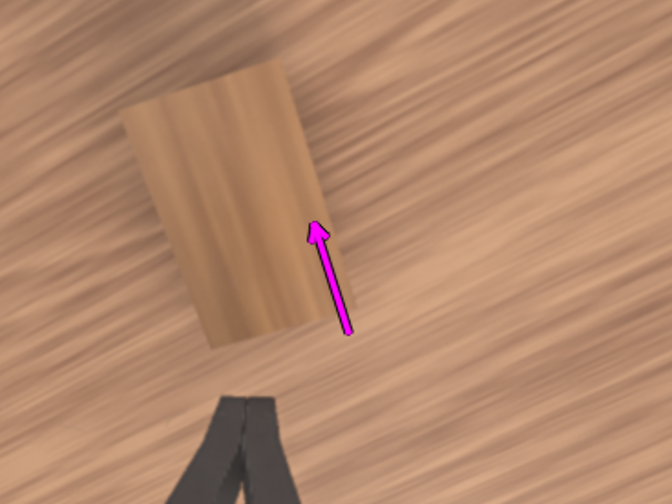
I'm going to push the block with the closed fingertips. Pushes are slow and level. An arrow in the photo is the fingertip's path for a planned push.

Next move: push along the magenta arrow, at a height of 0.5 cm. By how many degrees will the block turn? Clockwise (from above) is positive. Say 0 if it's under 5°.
-8

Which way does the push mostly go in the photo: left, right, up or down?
up
